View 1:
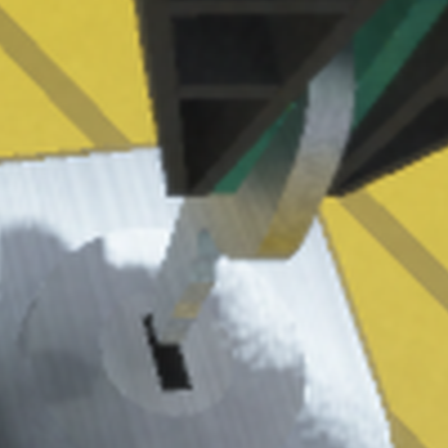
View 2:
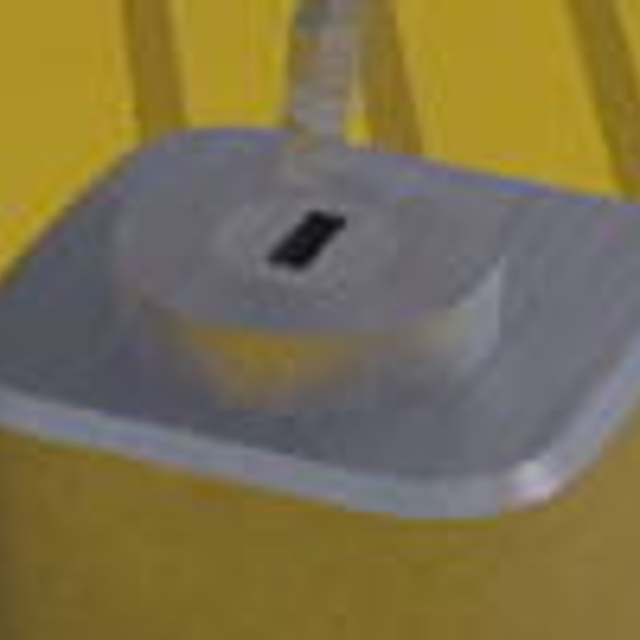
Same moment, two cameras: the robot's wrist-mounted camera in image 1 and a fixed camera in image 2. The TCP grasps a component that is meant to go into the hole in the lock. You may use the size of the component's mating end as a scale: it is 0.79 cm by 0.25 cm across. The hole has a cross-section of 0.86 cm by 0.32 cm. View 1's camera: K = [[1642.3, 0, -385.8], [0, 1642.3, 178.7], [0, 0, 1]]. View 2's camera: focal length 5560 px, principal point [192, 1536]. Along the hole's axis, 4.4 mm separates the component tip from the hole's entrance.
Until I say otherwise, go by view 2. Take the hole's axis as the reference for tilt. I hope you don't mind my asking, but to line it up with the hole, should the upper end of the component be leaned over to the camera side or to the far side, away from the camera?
Camera side
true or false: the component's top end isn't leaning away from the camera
false
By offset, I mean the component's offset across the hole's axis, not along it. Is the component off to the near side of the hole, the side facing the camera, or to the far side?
far
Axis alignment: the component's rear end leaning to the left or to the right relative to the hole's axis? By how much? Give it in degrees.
Right, 10°
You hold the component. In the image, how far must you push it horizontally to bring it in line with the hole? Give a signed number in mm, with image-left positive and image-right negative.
-0.8 mm
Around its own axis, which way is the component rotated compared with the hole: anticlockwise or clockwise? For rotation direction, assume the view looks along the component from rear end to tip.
Clockwise
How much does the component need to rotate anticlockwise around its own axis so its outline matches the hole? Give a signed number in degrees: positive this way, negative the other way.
+7
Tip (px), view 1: [168, 334]
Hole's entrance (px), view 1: [166, 352]
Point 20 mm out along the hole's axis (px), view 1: [229, 274]
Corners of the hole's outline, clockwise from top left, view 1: [140, 315], [170, 312], [192, 389], [162, 392]
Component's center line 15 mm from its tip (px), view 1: [205, 230]
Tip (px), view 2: [295, 181]
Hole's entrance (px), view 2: [307, 240]
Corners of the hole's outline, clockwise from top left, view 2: [310, 210], [350, 219], [303, 271], [263, 262]
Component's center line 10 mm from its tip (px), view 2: [321, 43]
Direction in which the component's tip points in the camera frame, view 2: [-0.17, 0.90, 0.41]
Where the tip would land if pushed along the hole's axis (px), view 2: [295, 236]
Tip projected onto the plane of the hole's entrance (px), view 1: [155, 350]
